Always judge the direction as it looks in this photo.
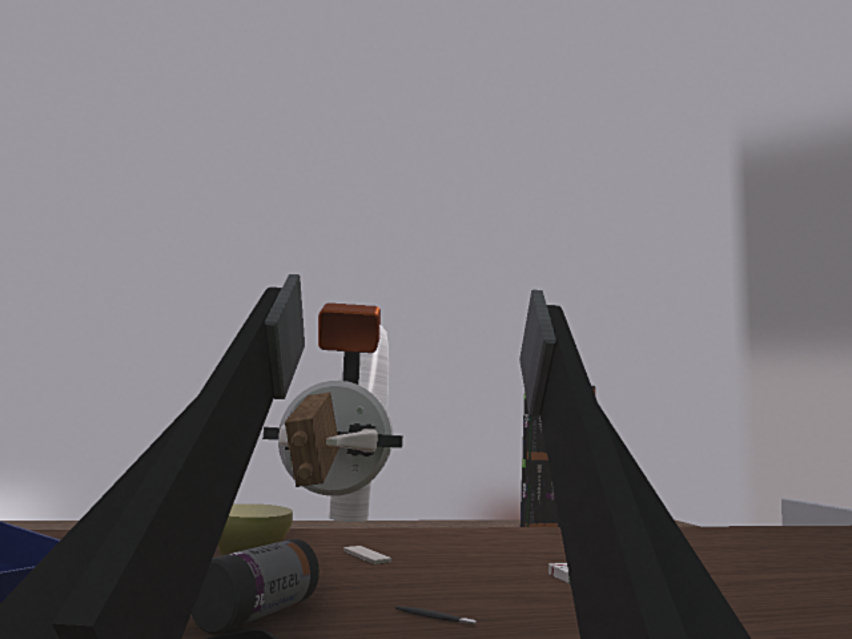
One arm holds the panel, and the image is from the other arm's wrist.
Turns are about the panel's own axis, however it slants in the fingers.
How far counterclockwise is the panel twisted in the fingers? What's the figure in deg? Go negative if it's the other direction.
+12.2
